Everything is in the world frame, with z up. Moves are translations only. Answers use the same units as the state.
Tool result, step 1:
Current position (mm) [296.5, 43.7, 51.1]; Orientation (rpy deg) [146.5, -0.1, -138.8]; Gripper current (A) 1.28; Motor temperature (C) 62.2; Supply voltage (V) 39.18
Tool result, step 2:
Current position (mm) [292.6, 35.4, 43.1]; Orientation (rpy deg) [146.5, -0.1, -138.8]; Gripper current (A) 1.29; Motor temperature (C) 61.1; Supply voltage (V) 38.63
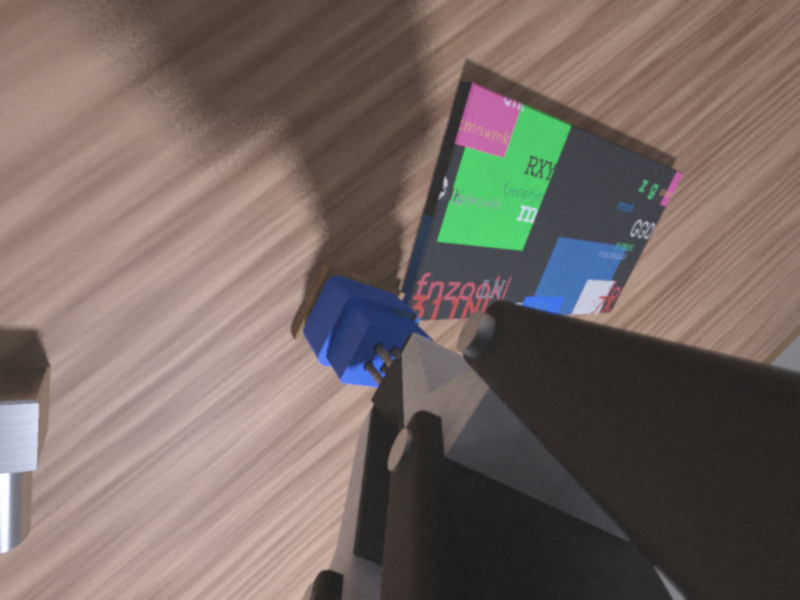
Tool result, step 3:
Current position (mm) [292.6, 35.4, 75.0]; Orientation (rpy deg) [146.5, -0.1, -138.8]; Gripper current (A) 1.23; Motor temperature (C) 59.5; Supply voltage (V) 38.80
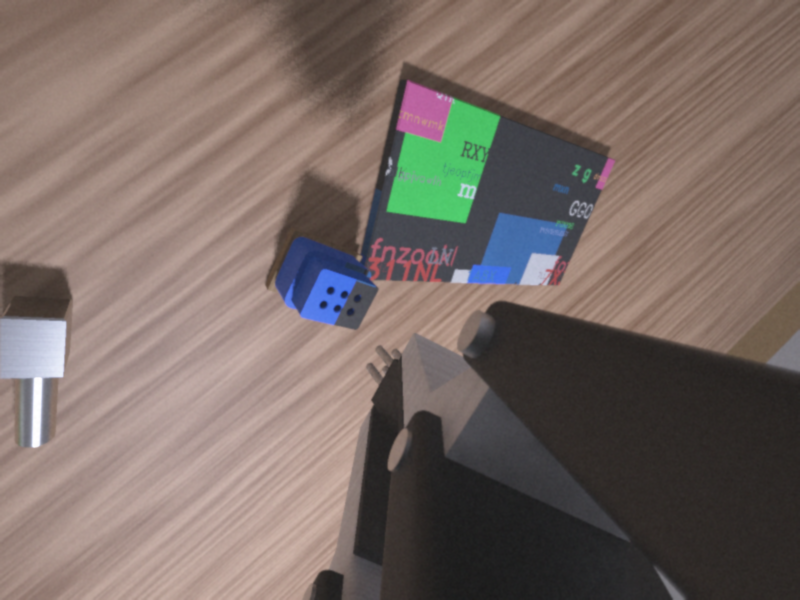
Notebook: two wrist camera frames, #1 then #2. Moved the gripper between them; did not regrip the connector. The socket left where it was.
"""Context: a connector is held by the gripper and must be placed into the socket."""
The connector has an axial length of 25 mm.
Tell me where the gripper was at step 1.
[296.5, 43.7, 51.1]
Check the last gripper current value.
1.23 A
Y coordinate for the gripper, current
35.4 mm
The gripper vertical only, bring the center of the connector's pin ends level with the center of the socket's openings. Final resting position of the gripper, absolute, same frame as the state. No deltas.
[292.6, 35.4, 43.0]
